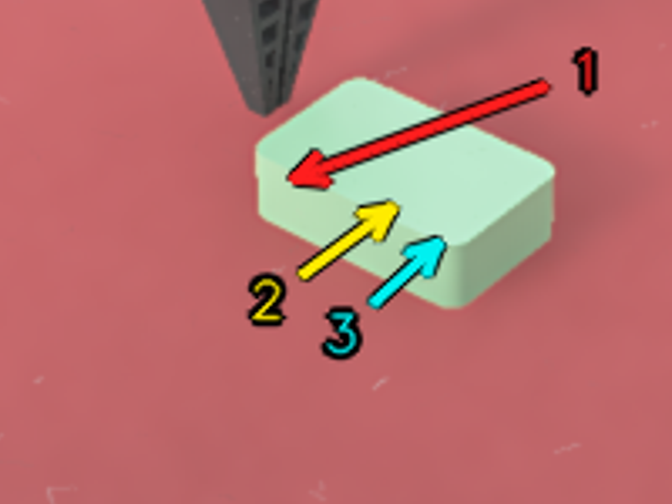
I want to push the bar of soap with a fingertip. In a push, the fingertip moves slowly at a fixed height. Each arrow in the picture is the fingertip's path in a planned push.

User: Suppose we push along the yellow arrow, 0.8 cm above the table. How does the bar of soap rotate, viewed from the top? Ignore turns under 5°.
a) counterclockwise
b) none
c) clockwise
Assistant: b
